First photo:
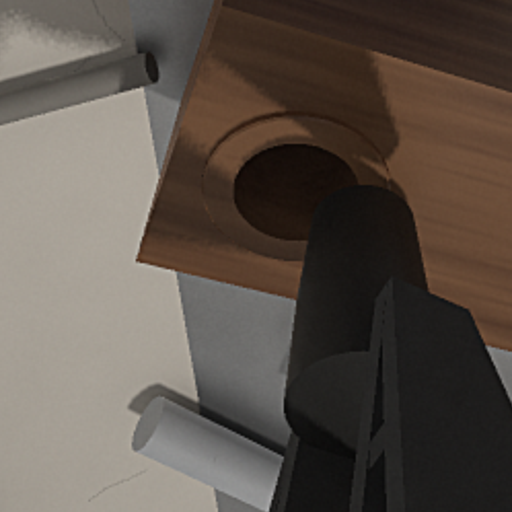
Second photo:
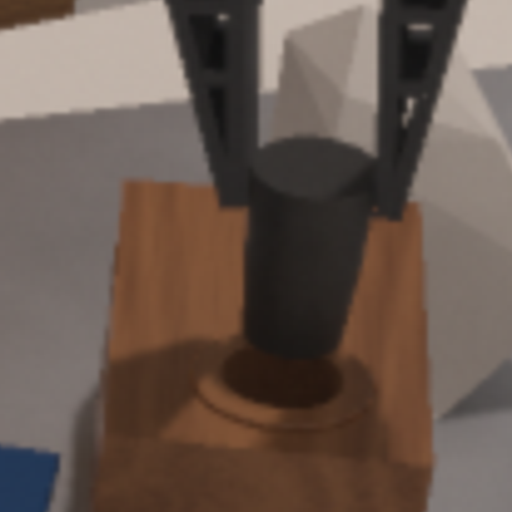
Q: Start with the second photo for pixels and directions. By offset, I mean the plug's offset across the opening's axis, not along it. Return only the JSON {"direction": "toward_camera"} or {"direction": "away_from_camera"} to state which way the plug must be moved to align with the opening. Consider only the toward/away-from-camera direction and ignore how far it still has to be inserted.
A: {"direction": "toward_camera"}
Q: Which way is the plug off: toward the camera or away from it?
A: Away from the camera, 12.1 mm.
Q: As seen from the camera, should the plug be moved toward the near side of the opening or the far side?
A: near
